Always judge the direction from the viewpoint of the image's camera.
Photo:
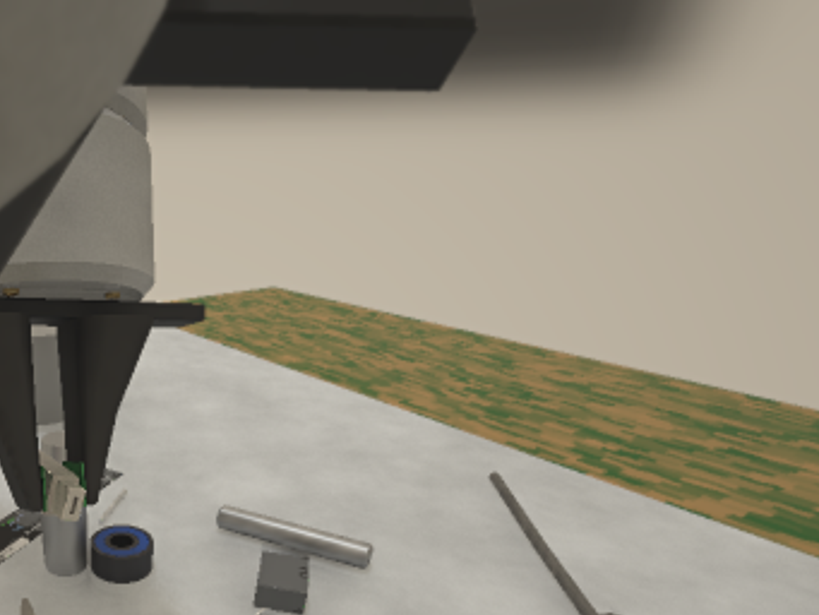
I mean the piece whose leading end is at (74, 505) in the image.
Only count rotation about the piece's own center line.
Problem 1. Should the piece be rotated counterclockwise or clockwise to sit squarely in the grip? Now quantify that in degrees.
Counterclockwise, 12.7°
